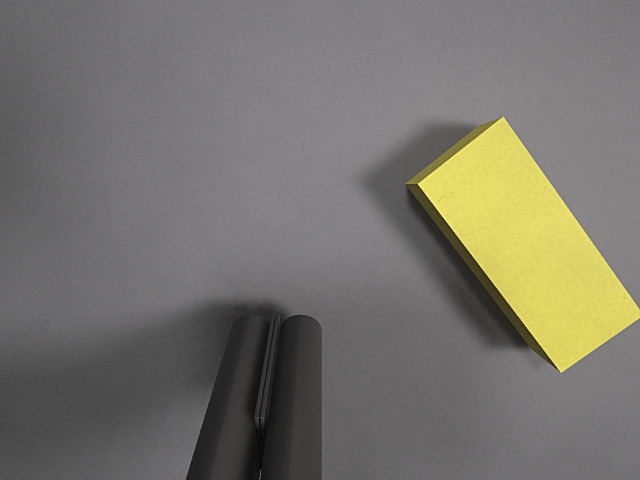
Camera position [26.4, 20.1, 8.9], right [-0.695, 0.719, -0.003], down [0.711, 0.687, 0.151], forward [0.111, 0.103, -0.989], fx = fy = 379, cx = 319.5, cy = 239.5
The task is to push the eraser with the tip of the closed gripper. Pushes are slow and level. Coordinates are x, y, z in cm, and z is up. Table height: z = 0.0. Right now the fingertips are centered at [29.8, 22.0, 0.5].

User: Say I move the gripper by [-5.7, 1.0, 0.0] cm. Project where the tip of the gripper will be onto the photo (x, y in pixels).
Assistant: [488, 200]

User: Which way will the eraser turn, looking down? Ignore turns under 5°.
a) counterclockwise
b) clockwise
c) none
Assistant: b
